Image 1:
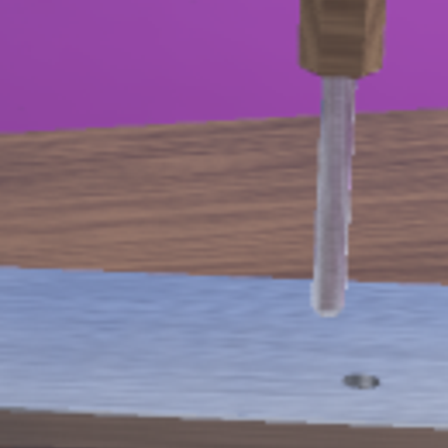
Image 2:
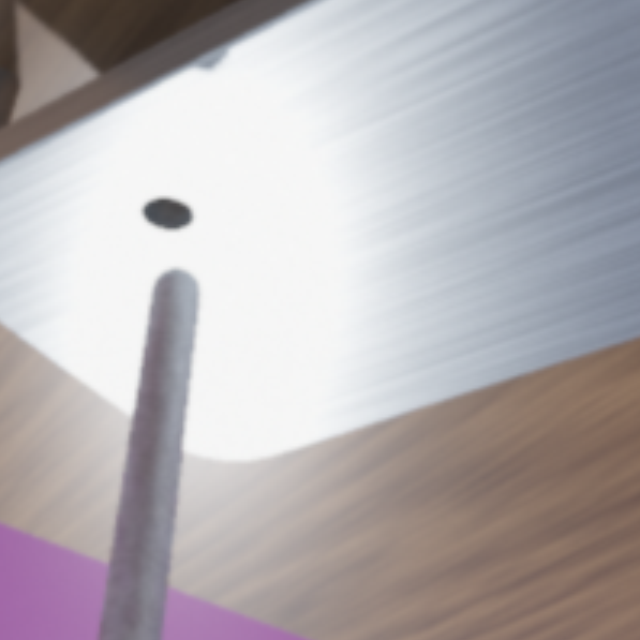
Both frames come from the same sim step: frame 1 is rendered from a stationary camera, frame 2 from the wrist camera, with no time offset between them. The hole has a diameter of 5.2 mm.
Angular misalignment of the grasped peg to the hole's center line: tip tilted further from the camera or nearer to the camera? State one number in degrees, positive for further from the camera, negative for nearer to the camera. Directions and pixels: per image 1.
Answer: -1
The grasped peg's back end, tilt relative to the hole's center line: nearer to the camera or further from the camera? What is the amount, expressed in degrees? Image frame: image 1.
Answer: Further, 1°
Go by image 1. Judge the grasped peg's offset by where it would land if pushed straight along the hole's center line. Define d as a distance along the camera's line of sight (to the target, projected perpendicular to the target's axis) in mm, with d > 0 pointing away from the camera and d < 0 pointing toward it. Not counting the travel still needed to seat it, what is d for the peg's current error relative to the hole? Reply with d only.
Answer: -2.6
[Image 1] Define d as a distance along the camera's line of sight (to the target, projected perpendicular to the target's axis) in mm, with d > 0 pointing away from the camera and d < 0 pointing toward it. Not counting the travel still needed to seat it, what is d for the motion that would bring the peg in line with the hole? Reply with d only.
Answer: 2.6
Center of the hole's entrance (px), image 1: (361, 381)
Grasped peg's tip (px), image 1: (327, 316)
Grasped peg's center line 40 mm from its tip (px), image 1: (342, 20)
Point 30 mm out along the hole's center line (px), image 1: (373, 167)
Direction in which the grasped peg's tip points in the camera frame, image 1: [-0.04, 0.95, 0.30]
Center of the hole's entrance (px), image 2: (167, 214)
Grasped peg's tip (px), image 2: (179, 272)
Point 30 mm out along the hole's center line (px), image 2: (117, 529)
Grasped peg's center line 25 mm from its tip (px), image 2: (139, 568)
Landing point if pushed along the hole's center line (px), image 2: (192, 181)
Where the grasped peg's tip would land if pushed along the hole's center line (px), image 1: (323, 386)
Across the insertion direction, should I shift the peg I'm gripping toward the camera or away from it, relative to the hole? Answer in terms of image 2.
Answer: I should shift it away from the camera.
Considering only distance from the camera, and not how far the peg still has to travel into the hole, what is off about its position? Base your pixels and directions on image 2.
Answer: It is too close to the camera
